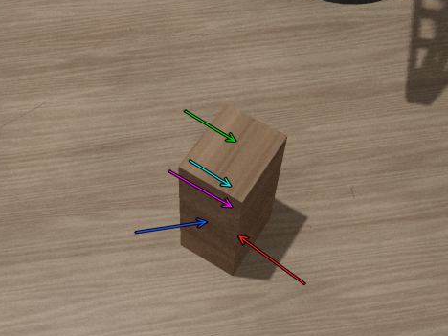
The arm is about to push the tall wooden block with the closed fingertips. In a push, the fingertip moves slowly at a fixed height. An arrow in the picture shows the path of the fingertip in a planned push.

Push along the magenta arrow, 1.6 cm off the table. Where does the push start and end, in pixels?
From (169, 171) to (231, 206)

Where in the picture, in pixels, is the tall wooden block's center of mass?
(229, 195)

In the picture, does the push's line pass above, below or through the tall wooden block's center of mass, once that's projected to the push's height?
Above it

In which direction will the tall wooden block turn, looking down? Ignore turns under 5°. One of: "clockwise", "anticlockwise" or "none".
clockwise
